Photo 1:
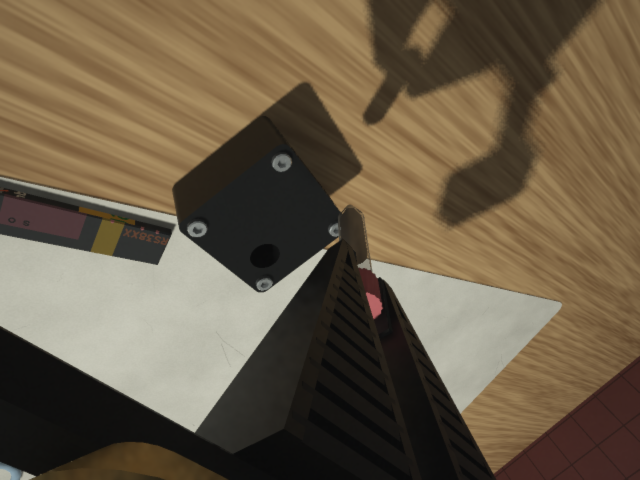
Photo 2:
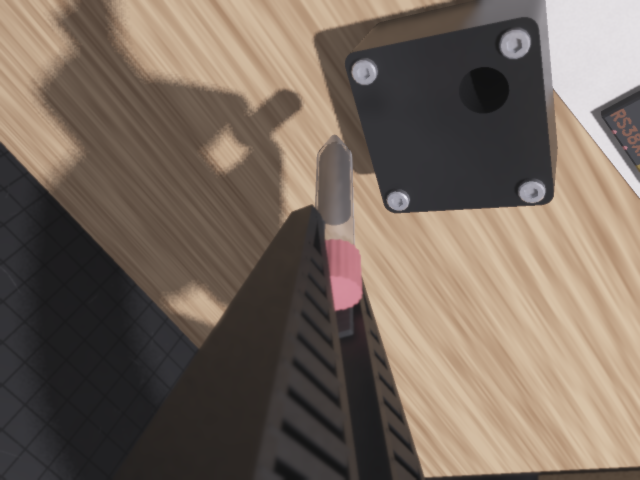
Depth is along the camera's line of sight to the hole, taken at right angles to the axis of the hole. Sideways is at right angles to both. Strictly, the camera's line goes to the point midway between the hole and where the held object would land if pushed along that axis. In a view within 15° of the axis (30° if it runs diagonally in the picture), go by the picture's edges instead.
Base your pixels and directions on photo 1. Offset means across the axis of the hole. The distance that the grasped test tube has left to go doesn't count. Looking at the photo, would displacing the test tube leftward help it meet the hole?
Yes

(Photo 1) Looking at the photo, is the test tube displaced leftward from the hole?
No

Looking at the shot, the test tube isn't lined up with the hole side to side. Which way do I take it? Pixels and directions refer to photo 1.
Left

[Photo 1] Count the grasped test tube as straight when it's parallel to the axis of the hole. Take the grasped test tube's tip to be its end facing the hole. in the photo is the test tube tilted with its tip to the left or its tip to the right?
right

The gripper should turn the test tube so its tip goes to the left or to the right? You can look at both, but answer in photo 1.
So the tip goes to the left.

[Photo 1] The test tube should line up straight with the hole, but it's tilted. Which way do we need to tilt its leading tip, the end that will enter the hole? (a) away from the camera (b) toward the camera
b

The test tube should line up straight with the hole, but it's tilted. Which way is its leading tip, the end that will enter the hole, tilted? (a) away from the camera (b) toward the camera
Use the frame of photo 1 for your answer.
a

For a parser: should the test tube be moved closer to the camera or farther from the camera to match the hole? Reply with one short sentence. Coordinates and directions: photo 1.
It should be moved farther from the camera.

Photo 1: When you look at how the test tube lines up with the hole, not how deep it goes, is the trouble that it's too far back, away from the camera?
No
